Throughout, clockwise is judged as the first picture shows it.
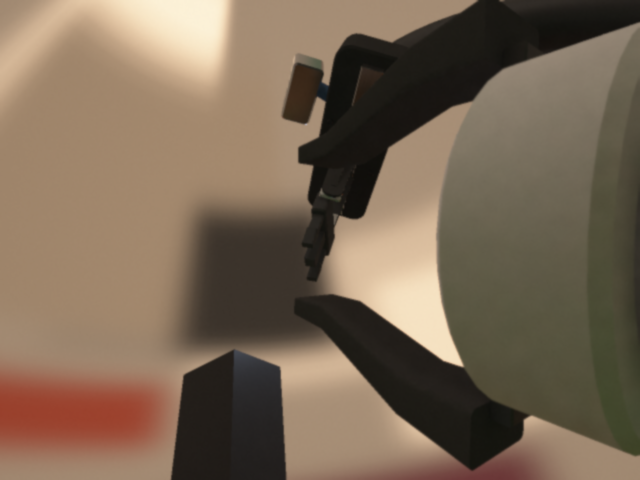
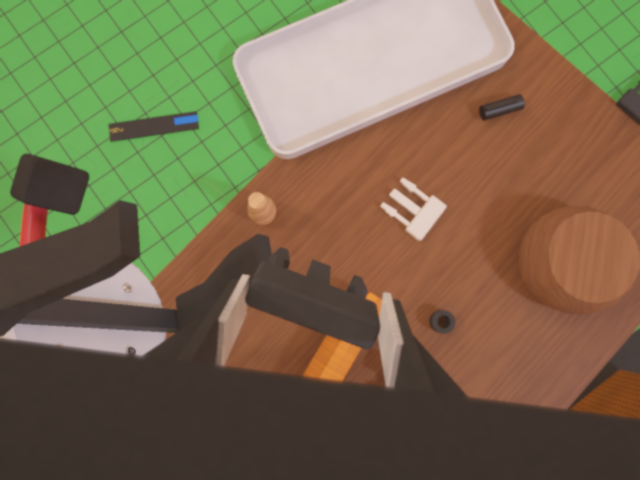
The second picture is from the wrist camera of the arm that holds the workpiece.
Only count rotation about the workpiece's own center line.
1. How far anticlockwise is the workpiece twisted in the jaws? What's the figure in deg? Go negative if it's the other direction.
14
